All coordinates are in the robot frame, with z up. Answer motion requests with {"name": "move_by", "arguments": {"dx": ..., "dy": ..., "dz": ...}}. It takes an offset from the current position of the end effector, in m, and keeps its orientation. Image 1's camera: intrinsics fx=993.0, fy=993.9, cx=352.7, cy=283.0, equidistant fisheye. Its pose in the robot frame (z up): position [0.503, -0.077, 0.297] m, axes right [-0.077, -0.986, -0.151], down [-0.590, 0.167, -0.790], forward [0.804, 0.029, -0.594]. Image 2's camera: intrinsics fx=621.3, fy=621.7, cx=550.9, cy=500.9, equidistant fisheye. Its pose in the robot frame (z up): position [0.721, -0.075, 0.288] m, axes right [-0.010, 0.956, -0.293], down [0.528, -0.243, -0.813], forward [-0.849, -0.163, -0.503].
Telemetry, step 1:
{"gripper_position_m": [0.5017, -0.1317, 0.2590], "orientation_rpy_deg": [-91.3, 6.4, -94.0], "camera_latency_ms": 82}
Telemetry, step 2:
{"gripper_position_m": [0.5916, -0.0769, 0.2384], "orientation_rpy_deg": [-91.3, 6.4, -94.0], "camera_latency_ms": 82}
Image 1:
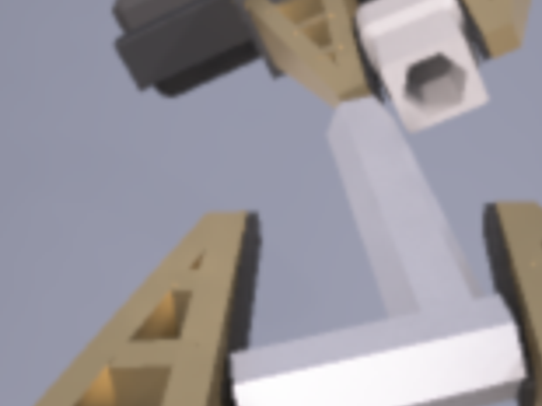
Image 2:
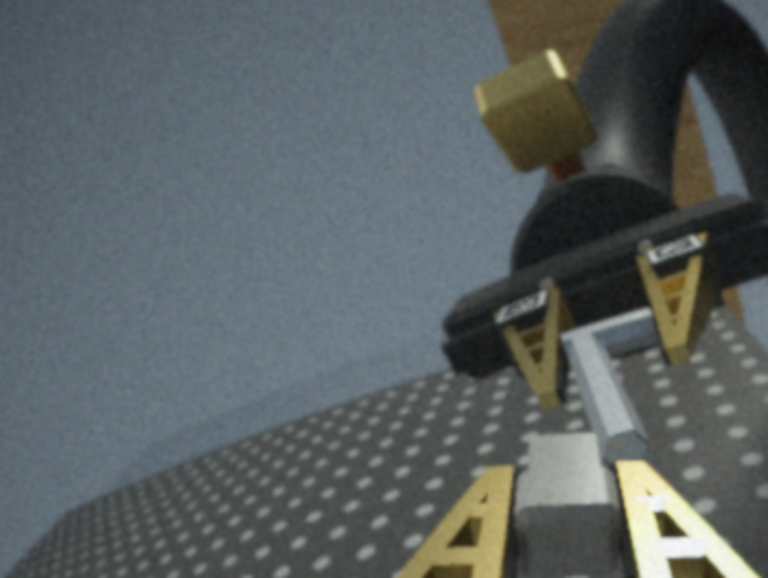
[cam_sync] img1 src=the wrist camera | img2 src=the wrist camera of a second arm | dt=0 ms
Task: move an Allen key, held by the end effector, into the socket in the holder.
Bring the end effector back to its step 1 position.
{"name": "move_by", "arguments": {"dx": -0.0899, "dy": -0.0548, "dz": 0.0206}}
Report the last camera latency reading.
82 ms
